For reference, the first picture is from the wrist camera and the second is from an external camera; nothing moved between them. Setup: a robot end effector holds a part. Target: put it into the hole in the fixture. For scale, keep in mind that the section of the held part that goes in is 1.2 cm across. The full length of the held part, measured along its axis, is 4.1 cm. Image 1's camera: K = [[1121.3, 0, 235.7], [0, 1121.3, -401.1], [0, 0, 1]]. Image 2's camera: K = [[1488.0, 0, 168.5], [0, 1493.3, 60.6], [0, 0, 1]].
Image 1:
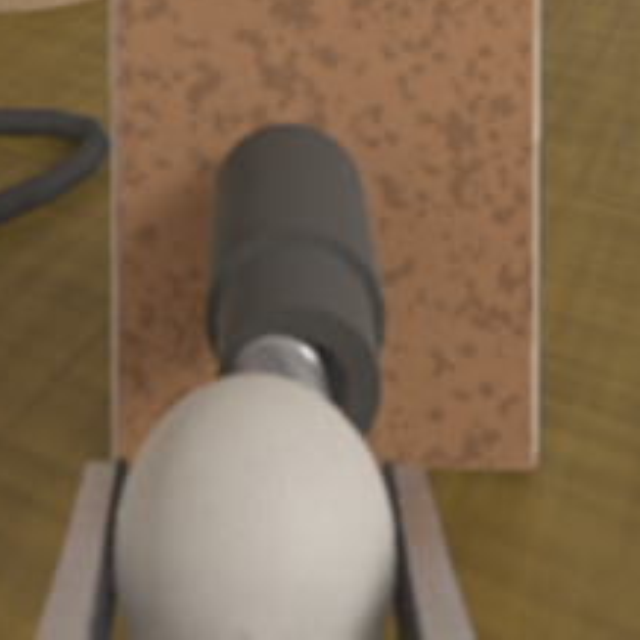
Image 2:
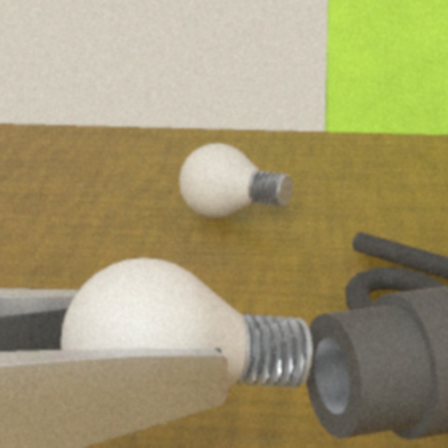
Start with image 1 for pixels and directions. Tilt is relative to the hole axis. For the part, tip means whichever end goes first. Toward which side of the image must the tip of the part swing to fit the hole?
Left
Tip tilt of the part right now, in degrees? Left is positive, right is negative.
-6°
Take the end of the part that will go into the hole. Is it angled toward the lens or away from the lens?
Away from the lens
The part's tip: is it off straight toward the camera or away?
Away, by 10°.
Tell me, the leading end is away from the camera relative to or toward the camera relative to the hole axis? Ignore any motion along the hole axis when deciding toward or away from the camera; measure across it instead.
Toward
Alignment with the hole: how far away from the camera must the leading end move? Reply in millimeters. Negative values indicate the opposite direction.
4
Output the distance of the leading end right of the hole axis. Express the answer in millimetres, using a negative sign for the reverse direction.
-2
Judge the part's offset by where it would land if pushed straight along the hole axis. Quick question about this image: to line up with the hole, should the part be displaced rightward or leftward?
It should be displaced rightward.
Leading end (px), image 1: [278, 386]
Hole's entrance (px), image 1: [298, 388]
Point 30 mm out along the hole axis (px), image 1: [311, 608]
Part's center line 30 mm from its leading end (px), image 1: [251, 560]
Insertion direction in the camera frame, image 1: [0.02, -0.02, 1.00]
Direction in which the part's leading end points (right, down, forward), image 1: [0.12, 0.14, 0.98]
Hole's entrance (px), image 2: [331, 375]
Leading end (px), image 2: [299, 353]
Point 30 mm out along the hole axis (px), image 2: [167, 399]
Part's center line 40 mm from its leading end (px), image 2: [70, 336]
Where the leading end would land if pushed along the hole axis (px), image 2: [324, 349]
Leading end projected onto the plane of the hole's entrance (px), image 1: [277, 358]
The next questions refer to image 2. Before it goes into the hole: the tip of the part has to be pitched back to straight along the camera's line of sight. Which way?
Away from the lens
